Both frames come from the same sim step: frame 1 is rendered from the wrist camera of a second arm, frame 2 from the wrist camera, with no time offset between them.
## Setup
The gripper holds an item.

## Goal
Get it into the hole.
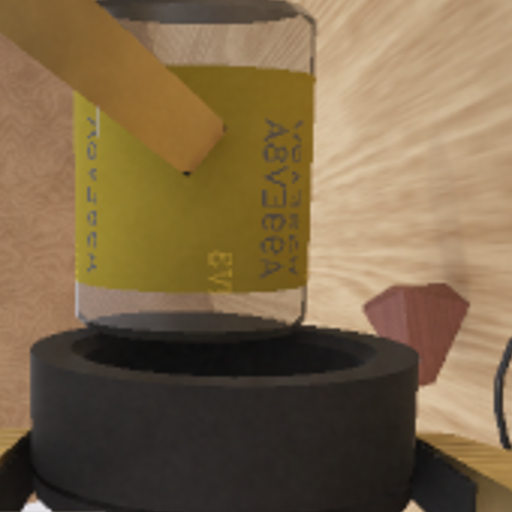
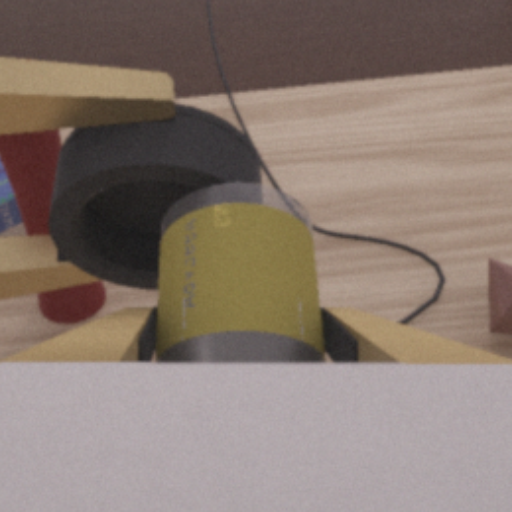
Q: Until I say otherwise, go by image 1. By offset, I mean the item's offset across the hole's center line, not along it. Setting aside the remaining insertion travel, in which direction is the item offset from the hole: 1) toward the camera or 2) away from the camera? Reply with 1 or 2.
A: 2
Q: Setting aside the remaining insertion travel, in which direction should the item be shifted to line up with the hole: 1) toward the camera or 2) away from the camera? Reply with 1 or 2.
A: 1
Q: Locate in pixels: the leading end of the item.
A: [190, 325]
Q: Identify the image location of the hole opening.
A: [223, 347]
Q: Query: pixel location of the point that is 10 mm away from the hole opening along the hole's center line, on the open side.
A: [224, 287]
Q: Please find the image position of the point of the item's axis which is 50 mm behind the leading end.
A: [195, 48]
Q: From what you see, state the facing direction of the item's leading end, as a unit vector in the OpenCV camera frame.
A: [-0.02, 0.98, 0.18]
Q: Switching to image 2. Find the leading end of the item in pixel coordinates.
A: [235, 225]
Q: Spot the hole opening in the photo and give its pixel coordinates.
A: [156, 235]
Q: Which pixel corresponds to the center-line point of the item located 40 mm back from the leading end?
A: [239, 351]
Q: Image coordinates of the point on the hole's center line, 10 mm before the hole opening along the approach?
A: [155, 263]
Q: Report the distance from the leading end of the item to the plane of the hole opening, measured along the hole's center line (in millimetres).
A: 0.2 mm
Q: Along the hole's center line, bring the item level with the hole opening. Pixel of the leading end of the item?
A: [235, 225]
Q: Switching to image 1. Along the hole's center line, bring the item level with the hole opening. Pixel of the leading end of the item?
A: [190, 326]
